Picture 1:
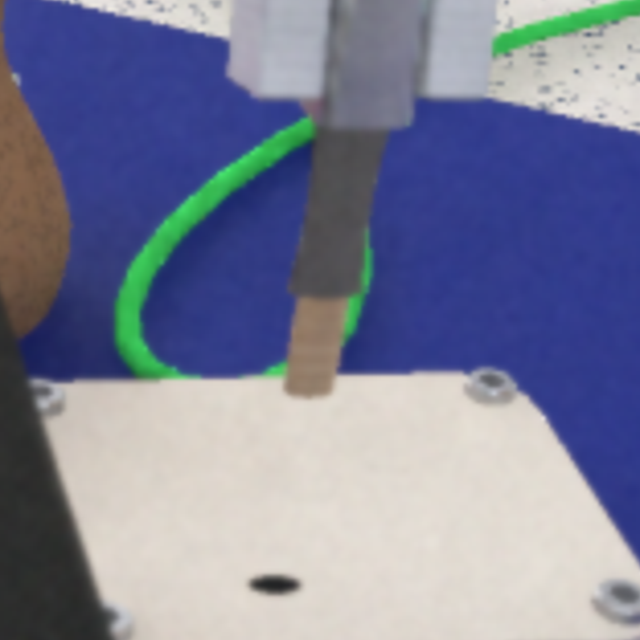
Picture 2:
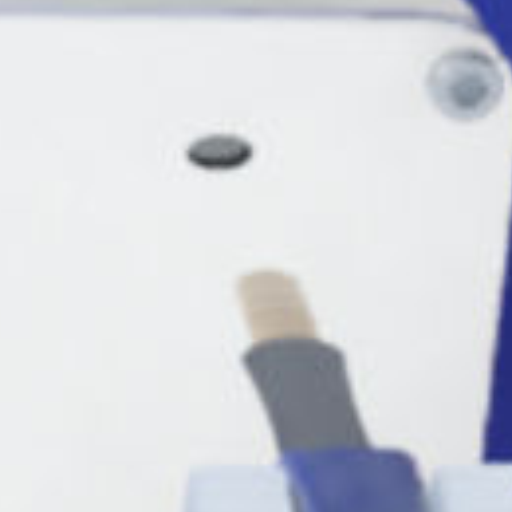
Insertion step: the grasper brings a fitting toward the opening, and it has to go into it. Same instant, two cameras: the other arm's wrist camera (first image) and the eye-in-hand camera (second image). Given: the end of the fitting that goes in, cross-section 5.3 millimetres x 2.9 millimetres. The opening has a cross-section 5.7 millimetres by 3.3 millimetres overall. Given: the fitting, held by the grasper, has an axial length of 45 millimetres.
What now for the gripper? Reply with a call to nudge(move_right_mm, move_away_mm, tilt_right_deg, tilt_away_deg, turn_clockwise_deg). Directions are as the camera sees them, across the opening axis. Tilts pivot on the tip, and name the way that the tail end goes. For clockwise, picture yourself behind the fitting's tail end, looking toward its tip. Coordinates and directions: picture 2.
nudge(0.0, 0.0, 0, 0, 0)
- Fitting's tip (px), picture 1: (307, 391)
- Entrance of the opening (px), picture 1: (275, 584)
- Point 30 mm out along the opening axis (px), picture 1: (315, 347)
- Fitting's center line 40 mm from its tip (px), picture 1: (371, 14)
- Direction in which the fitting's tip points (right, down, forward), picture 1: [-0.06, 0.80, 0.60]
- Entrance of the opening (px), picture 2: (220, 152)
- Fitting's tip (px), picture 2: (266, 284)
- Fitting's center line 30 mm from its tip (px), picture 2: (341, 494)
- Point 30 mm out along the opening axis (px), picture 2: (278, 316)
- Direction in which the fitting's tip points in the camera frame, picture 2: [-0.06, -0.36, 0.93]
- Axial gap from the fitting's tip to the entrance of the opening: 24.8 mm
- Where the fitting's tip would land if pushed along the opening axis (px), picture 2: (220, 152)
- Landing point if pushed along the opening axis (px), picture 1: (275, 584)
